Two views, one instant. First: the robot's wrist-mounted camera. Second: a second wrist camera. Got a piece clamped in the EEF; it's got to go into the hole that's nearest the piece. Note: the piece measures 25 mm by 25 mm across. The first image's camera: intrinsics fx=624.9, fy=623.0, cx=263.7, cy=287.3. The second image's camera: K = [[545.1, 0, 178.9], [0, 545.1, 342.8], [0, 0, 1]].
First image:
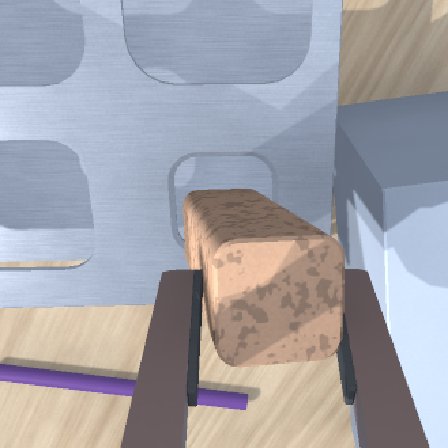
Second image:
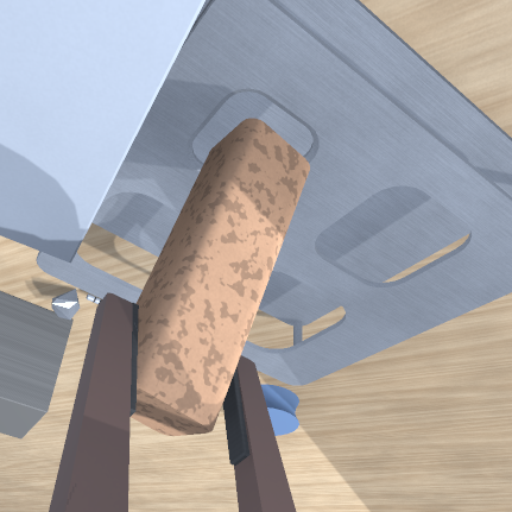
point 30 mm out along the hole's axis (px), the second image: x=244, y=218
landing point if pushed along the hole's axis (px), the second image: x=260, y=140
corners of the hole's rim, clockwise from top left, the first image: x=171, y=158, x=272, y=156, x=272, y=248, x=178, y=250
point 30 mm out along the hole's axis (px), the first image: x=222, y=241
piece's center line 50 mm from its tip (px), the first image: x=249, y=262
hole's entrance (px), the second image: x=250, y=149
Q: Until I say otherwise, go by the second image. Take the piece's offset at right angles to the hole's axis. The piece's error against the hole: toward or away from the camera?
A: Toward
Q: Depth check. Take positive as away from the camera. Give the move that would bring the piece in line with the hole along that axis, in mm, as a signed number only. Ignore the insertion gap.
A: +4
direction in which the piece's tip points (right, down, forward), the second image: [0.36, -0.84, 0.40]
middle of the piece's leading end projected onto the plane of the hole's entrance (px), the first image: x=224, y=218
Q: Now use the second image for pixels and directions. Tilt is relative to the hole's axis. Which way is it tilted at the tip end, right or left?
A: right
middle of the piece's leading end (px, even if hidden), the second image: x=258, y=160
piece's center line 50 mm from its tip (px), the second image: x=201, y=294
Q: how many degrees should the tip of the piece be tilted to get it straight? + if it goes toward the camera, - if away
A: -5°
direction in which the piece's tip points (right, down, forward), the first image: [-0.19, -0.25, 0.95]
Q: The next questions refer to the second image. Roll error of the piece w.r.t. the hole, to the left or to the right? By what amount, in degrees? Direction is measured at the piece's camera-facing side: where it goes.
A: right, 1°
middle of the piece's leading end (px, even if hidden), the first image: x=223, y=228
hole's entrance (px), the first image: x=224, y=205
